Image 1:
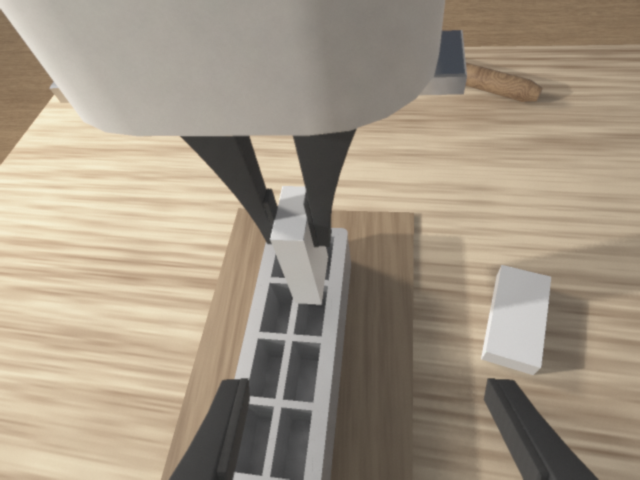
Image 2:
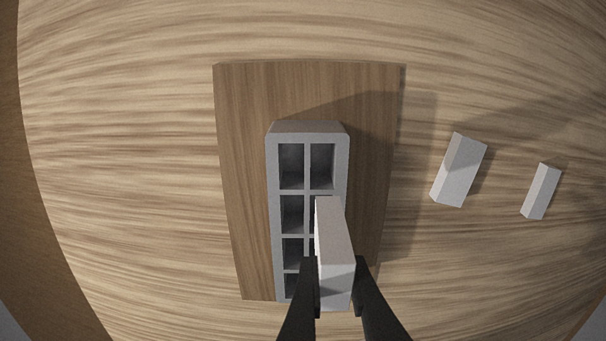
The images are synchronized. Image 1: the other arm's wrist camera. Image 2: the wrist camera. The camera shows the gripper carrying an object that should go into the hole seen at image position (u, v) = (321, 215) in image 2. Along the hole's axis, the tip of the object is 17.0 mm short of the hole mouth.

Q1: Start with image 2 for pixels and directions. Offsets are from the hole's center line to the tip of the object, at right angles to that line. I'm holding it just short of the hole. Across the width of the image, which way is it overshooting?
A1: To the right.

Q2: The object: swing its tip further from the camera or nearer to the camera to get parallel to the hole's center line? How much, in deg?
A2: 1° nearer

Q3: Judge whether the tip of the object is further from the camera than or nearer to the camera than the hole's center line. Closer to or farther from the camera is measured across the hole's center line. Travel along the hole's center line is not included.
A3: nearer

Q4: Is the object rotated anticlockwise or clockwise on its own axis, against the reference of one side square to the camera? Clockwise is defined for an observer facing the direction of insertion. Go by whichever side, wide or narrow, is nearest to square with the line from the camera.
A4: clockwise

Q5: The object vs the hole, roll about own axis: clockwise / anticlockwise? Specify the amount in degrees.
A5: 0°

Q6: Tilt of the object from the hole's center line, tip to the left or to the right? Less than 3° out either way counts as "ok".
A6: ok

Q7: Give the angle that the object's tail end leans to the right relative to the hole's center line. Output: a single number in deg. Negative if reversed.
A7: 0
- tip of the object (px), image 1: (312, 279)
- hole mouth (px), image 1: (311, 309)
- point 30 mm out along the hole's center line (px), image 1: (302, 282)
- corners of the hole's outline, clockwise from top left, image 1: (301, 284), (328, 285), (321, 336), (293, 334)
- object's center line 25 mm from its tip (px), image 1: (304, 253)
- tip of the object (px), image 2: (326, 217)
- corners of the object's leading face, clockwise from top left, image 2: (315, 195), (339, 195), (336, 236), (314, 237)
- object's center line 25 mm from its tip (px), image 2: (330, 244)
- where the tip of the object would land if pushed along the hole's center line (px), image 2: (324, 202)
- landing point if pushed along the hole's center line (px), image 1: (316, 294)
